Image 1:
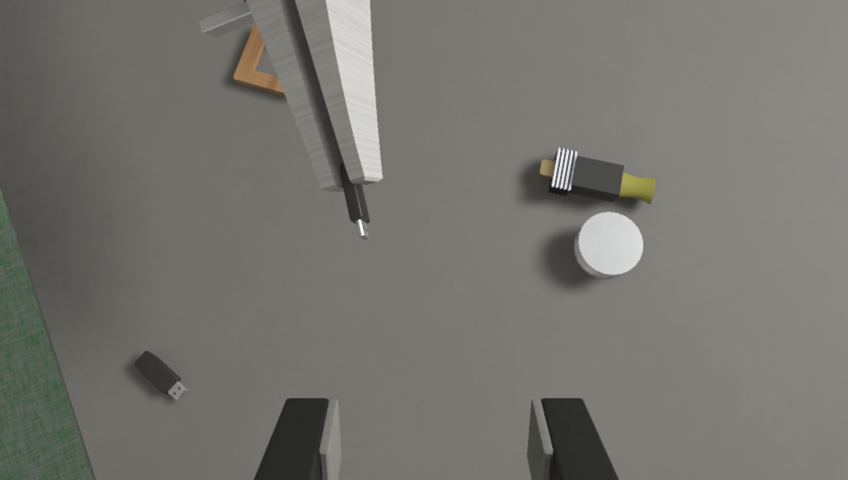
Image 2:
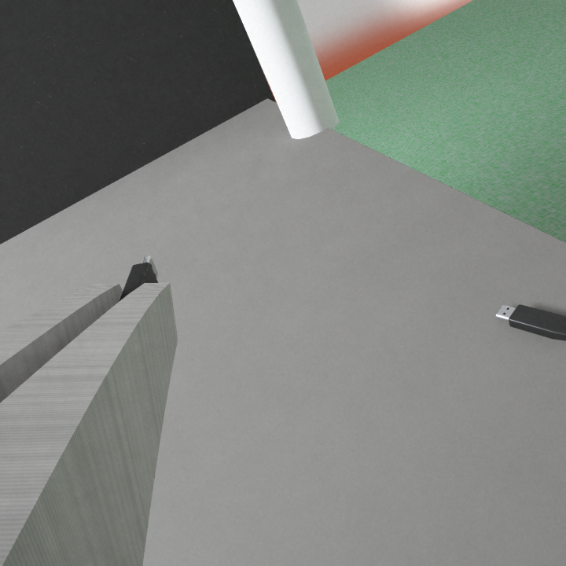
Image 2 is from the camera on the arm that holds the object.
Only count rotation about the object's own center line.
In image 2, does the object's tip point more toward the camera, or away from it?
Away
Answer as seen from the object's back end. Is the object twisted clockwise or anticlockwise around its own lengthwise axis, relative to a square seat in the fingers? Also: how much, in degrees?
Anticlockwise, 9 deg
